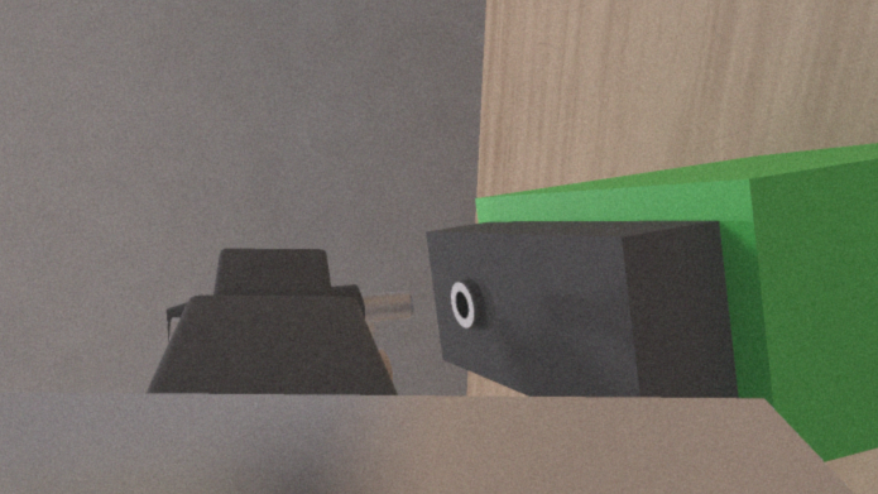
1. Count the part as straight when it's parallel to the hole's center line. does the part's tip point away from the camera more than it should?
no

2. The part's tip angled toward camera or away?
toward

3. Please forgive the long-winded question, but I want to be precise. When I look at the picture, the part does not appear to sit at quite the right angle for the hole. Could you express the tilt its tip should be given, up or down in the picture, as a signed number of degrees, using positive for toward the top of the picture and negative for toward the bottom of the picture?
+5°

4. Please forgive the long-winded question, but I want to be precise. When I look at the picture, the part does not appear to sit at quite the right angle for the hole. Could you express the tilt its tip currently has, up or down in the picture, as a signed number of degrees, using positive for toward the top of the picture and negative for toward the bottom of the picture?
-5°

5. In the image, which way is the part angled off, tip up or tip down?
Tip down

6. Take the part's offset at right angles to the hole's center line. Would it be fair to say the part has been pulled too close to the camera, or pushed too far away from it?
pulled

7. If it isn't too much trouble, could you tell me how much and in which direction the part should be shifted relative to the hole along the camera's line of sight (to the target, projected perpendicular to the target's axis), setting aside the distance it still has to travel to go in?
3.1 mm away from the camera

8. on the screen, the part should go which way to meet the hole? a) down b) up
a

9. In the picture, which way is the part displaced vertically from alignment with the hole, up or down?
Up
